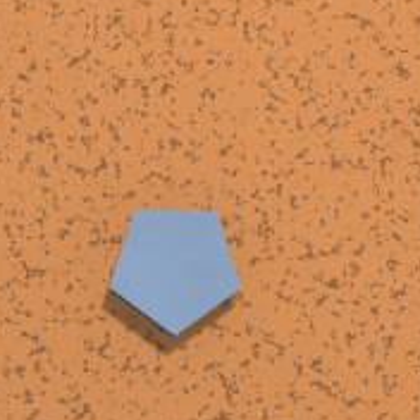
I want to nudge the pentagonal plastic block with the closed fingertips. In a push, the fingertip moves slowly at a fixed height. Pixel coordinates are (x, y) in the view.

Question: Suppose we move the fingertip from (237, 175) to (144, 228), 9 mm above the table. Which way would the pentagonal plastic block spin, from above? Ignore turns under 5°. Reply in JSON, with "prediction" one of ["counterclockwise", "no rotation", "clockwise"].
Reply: {"prediction": "counterclockwise"}
